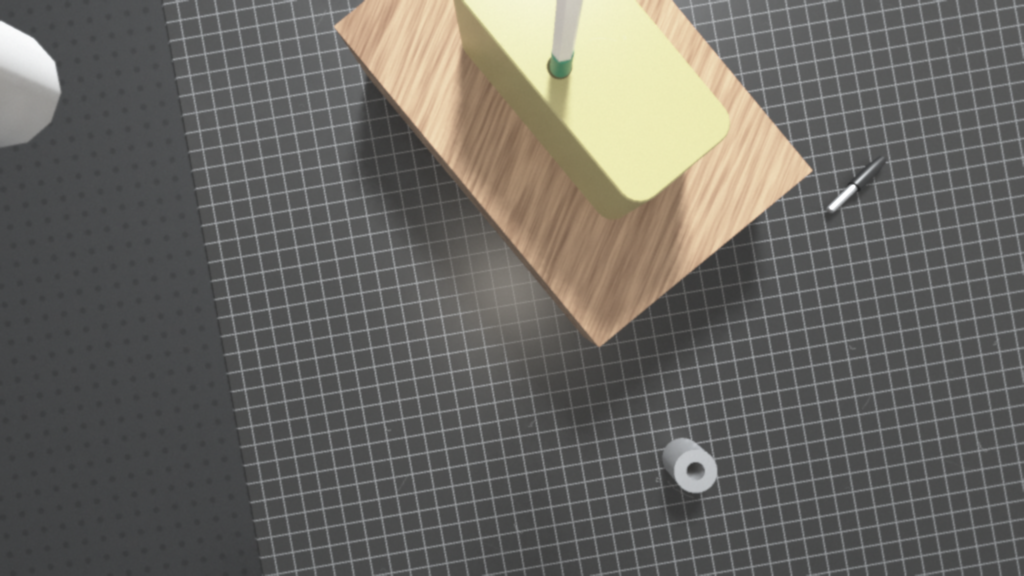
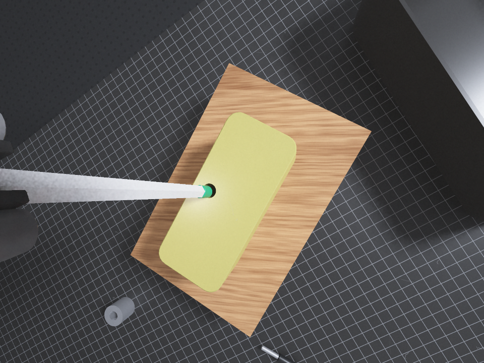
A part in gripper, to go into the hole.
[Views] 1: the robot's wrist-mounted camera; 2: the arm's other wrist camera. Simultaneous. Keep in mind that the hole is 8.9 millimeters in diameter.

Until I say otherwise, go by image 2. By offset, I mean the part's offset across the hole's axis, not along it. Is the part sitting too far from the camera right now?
Yes

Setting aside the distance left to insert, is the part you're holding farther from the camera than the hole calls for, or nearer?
Farther

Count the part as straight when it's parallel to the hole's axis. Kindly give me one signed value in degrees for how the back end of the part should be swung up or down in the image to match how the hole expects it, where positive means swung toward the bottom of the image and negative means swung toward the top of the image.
+2°

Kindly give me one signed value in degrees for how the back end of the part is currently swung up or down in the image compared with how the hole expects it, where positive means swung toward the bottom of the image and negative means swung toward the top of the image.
-2°

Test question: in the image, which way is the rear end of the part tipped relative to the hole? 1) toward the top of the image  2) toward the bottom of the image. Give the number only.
1
